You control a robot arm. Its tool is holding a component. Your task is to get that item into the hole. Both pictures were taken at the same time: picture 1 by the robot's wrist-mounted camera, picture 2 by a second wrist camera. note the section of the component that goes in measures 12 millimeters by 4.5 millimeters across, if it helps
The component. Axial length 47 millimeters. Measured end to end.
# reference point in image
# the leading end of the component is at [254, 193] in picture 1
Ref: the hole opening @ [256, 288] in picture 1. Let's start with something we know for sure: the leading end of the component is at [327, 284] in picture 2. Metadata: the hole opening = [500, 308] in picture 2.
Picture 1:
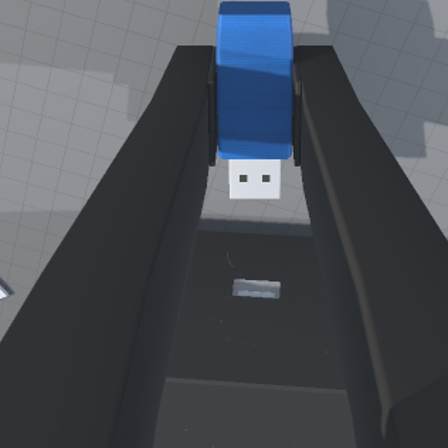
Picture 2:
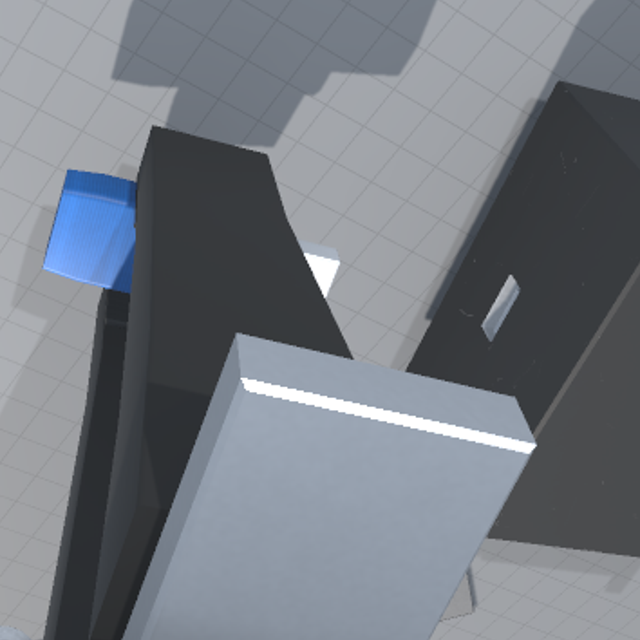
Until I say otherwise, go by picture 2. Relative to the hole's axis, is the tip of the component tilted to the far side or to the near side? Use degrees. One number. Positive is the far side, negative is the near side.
-6
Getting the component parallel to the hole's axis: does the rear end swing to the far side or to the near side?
Near side
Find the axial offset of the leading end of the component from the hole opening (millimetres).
33.6 mm
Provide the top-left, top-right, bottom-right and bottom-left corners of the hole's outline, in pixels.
[510, 273], [520, 289], [490, 343], [481, 325]
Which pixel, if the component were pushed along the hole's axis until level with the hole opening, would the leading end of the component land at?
[502, 316]
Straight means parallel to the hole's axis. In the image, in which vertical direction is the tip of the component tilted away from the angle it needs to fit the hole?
Down
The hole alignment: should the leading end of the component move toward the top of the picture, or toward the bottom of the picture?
Up
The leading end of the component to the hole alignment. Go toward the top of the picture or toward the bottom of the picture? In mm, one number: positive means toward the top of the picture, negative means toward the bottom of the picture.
1.4
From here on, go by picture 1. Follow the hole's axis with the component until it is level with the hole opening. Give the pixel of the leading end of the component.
[253, 294]
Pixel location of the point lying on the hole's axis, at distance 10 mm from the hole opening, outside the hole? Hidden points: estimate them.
[256, 260]
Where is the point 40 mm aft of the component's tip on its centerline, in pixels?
[254, 38]
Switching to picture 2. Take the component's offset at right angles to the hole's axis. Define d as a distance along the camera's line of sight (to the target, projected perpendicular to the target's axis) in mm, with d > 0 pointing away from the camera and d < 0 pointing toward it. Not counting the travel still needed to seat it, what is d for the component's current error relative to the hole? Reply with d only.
-0.9
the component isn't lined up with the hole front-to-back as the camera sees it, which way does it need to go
back, away from the camera
